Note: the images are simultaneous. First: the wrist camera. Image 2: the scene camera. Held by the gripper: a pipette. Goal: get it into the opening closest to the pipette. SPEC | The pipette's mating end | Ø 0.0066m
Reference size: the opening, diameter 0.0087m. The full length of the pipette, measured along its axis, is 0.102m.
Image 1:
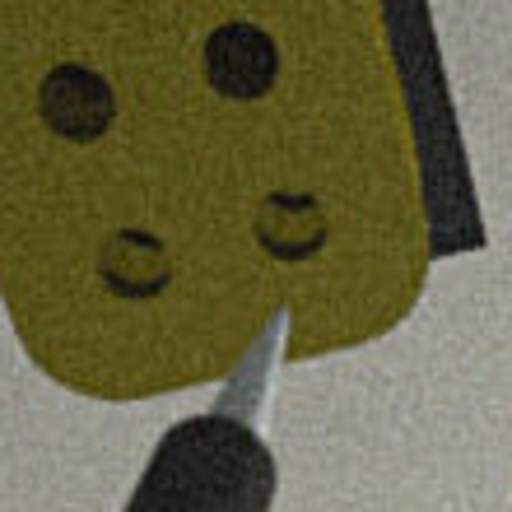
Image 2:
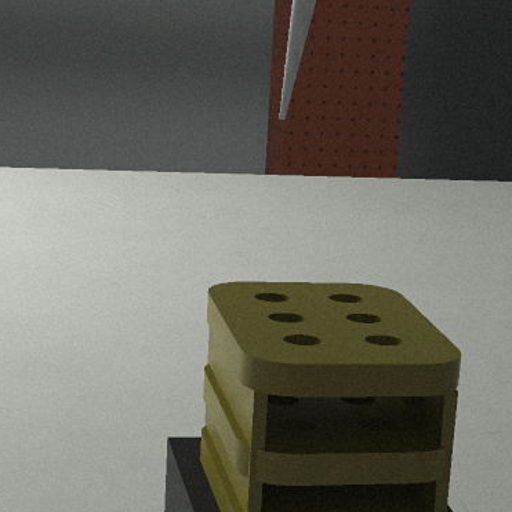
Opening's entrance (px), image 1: [290, 225]
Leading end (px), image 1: [282, 315]
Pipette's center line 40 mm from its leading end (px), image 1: [210, 483]
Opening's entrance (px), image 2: [271, 297]
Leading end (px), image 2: [281, 119]
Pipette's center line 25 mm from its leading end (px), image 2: [301, 13]
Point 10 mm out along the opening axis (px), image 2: [274, 258]
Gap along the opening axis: 44.6 mm
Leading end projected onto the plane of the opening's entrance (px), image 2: [271, 302]
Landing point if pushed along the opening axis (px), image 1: [287, 185]
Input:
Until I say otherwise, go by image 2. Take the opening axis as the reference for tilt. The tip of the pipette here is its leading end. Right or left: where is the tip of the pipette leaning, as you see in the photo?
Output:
left
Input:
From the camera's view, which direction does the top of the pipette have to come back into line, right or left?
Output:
Left
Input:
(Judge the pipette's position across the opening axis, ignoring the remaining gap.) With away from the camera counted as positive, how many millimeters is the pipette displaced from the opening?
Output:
-4.6 mm
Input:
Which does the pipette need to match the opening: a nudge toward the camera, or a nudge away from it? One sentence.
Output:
It needs a nudge away from the camera.
